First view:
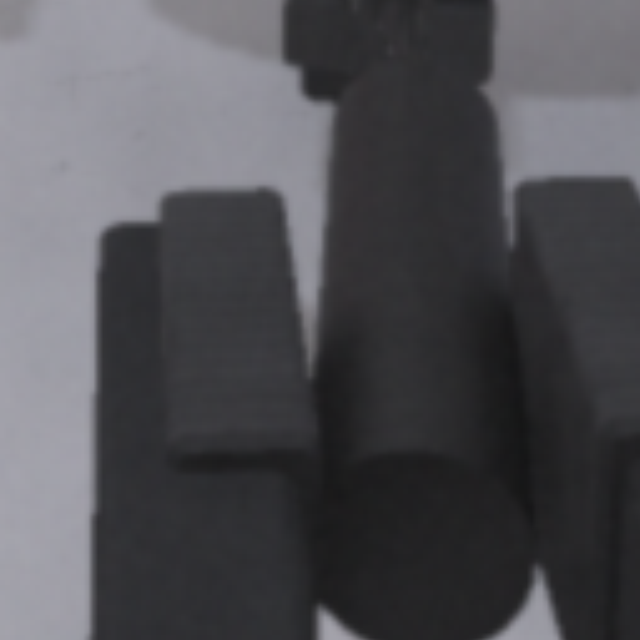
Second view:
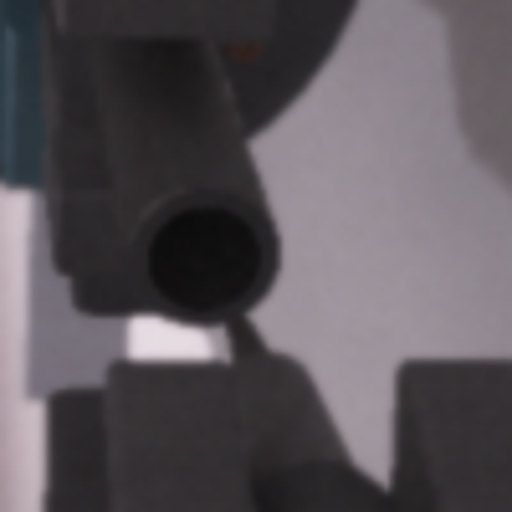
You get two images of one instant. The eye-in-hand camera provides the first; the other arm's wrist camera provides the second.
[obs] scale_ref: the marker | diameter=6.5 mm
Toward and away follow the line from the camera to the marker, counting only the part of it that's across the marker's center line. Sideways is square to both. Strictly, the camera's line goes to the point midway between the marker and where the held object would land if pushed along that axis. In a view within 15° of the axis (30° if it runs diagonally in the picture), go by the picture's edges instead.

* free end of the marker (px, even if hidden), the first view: (418, 82)
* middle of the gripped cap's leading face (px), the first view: (415, 132)
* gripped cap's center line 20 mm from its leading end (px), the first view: (416, 346)
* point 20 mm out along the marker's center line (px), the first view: (476, 271)
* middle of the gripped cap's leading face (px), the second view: (204, 259)
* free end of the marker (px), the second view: (240, 330)
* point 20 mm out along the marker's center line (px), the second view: (199, 220)
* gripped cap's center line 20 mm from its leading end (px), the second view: (170, 126)
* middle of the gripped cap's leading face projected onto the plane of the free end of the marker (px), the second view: (221, 305)
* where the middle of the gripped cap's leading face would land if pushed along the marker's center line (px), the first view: (396, 66)
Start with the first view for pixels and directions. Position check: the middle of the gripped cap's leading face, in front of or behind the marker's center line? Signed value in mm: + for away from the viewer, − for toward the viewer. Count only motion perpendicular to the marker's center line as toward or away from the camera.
-2
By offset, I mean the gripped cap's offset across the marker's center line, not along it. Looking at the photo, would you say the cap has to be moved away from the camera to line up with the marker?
Yes
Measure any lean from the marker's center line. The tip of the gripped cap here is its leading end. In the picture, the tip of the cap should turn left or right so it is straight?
left
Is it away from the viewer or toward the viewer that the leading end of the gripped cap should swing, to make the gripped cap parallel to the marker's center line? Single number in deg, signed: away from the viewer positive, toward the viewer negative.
-3
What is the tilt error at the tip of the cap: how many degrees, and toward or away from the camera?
3° away from the camera
